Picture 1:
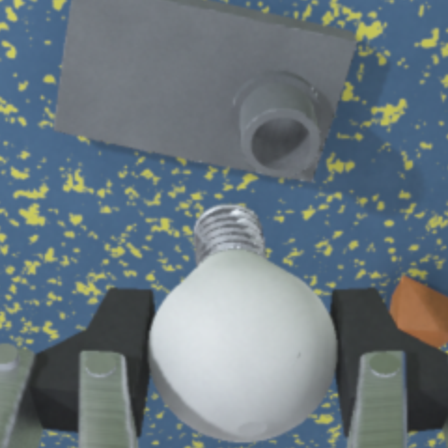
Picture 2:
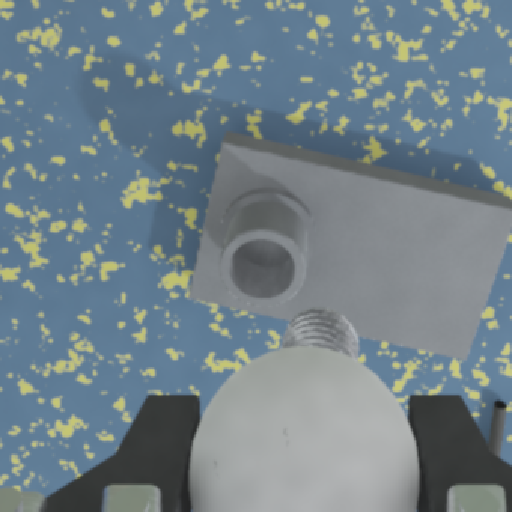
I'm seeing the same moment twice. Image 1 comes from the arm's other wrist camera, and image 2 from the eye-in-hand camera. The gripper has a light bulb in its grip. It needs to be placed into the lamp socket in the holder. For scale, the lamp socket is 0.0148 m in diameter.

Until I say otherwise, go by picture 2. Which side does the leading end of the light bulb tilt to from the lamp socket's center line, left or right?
right

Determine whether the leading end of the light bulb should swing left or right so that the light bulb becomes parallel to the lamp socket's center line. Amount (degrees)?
4° left

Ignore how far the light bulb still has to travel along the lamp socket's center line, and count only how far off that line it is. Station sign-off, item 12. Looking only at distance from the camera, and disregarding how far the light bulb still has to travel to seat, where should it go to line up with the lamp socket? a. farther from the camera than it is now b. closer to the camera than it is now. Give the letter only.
a

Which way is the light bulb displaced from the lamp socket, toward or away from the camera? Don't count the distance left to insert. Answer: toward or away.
toward

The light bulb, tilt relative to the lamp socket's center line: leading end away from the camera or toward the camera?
away

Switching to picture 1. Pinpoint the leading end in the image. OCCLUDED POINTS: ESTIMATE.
[227, 227]

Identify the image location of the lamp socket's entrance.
[281, 144]

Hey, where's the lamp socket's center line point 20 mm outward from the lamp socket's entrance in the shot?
[288, 190]

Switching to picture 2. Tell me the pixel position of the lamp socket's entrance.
[262, 269]

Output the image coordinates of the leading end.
[321, 340]

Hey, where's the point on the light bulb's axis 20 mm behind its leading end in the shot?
[311, 411]

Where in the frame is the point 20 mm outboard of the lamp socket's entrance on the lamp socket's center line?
[253, 322]

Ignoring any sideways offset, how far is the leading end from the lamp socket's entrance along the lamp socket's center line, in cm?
2.94 cm

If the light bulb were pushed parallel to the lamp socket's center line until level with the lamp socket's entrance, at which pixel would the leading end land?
[321, 259]

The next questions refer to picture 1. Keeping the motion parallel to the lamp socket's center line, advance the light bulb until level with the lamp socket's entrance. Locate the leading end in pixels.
[226, 155]

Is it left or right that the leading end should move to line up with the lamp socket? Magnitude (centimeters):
1.35 cm right

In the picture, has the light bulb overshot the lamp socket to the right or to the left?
It has overshot to the left.
